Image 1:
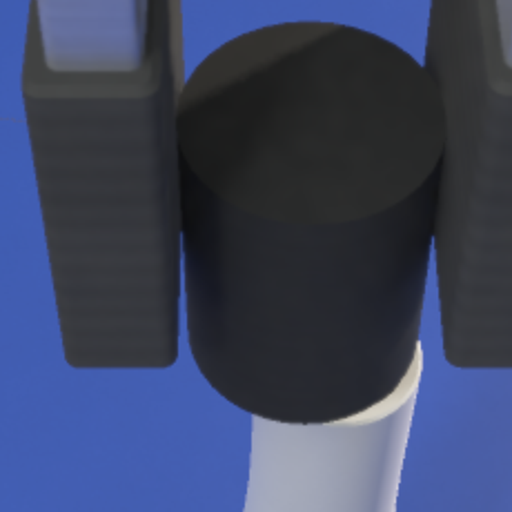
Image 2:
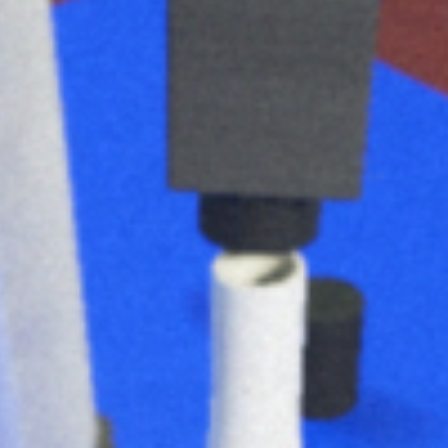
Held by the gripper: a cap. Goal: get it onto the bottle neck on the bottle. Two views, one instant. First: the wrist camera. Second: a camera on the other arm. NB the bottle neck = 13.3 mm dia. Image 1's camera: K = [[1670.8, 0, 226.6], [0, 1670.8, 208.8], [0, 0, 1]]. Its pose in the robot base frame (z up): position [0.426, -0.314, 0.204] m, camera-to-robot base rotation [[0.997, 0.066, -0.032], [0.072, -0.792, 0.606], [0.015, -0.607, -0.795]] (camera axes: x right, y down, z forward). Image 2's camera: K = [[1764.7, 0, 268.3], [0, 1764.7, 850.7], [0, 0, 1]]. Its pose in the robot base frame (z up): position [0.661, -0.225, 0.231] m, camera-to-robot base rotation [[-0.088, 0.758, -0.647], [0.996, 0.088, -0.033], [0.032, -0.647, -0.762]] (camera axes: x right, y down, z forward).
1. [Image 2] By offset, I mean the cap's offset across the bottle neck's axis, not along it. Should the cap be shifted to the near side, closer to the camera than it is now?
Yes
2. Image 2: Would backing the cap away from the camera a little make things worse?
Yes
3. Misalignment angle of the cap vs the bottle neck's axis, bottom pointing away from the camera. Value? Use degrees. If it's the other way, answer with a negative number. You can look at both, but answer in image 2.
-1.6
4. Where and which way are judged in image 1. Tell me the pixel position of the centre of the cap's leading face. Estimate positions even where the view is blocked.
(302, 326)
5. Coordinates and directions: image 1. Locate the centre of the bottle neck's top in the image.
(339, 352)
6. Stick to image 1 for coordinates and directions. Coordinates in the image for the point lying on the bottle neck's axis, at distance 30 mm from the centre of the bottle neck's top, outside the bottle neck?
(370, 106)
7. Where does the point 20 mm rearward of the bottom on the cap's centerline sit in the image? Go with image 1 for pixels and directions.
(309, 161)
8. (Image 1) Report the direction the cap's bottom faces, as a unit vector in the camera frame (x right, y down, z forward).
[0.01, 0.62, 0.78]
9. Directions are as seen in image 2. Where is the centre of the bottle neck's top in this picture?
(259, 265)
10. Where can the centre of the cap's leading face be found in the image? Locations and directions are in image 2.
(258, 226)
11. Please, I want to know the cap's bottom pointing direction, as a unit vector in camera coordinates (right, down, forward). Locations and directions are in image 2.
[-0.05, 0.67, 0.74]
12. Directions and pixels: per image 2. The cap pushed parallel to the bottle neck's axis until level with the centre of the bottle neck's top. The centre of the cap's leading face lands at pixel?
(257, 253)
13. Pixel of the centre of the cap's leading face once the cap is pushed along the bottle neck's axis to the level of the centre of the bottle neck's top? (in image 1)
(299, 356)
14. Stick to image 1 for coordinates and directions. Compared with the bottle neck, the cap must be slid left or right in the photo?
Right
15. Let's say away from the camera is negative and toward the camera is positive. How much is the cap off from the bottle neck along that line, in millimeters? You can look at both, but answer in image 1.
+0.8 mm
